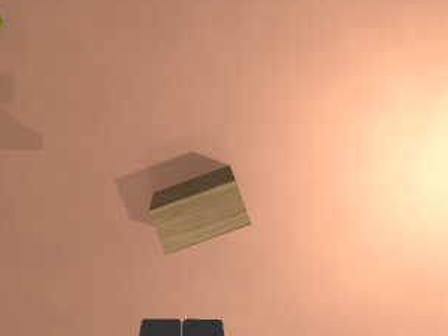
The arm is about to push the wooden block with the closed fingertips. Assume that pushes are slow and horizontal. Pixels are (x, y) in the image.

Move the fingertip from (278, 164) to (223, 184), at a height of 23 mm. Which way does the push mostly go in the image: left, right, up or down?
left

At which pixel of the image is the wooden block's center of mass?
(199, 207)

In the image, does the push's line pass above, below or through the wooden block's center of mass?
Above it

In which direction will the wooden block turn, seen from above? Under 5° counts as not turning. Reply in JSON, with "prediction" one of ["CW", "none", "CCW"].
{"prediction": "CCW"}
